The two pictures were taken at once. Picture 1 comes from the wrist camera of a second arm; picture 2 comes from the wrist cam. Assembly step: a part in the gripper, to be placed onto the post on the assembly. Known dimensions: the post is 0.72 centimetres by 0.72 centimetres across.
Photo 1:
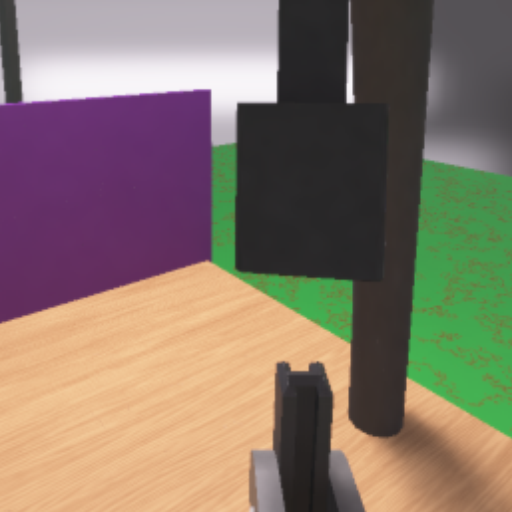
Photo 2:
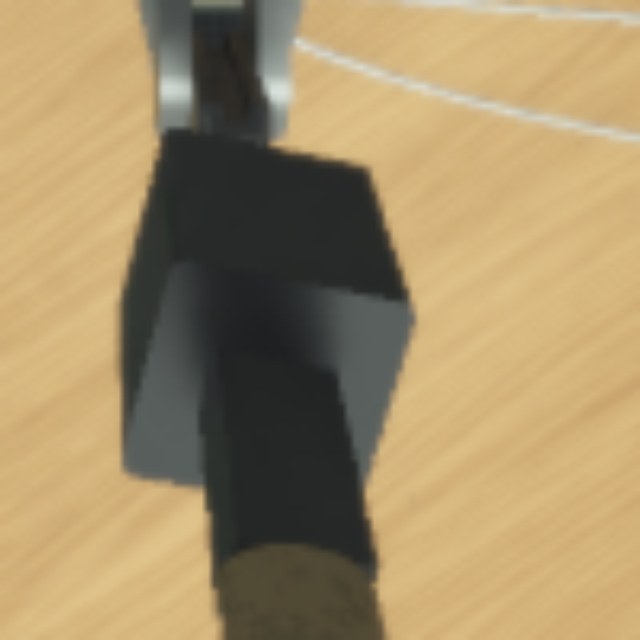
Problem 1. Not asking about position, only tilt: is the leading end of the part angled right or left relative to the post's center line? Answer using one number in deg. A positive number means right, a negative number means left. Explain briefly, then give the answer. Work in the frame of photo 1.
Leading end at (308, 257)
30 mm back along its center line: (312, 49)
If it were straight, that would be at (318, 48)
The difference has a component of 6.4 px left
At about 7.49 px/mm, that's 6.4 / 7.49 = 0.9 mm
Its rear end leans asin(0.9 / 30) = 2° that way, so its leading end points right
Answer: 2

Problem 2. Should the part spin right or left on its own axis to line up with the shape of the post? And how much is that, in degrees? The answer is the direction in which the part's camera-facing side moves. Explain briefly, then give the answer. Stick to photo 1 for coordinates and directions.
Across its leading end, its midline runs from (243, 253) to (377, 262)
Matched to the post, that would run from (242, 257) to (374, 258)
So it's rolled about 12° left
Answer: Right, 12 degrees

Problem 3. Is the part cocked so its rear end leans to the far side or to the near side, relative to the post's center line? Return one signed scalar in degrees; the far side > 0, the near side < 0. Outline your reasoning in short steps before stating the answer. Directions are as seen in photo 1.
If it were straight, the part would be seen about 64° from end-on
It's seen about 75° from end-on
Its rear end leans 75 - 64 = 11° to the far side, so its leading end points to the near side
Answer: 11

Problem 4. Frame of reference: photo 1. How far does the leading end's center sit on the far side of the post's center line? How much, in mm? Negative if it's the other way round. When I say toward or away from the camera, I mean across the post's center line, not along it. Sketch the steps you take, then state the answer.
Photo 1: leading end at (308, 257), post at (303, 373)
Photo 2: leading end at (243, 239), post at (236, 142)
Let g be the gap along the axis, d the offset away from photo 1's camera, and s the offset to the right in photo 1
s ≈ -0.2 mm
In photo 1 it looks 15.4 mm out along the axis: 0.8 g + 0.6 d = 15.4
In photo 2 it looks 8.2 mm out along the axis: 0.29 g + 0.84 d - 0.47 s = 8.2
Solving: g = 16.2 mm, d = 4.1 mm
Answer: 4.1

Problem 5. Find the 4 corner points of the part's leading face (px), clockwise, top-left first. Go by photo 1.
(251, 238), (370, 245), (385, 283), (232, 272)

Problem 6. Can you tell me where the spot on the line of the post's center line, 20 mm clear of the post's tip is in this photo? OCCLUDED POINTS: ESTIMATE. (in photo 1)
(310, 245)

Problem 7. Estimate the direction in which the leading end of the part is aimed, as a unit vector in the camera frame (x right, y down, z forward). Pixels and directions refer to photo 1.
[-0.01, 1.00, 0.06]

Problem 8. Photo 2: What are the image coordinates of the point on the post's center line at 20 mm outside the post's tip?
(256, 209)

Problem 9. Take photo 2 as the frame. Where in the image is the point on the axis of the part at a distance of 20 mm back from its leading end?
(264, 373)

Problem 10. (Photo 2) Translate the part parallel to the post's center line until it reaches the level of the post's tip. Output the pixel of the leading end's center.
(228, 182)

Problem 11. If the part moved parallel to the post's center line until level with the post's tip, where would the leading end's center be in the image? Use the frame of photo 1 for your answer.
(303, 355)
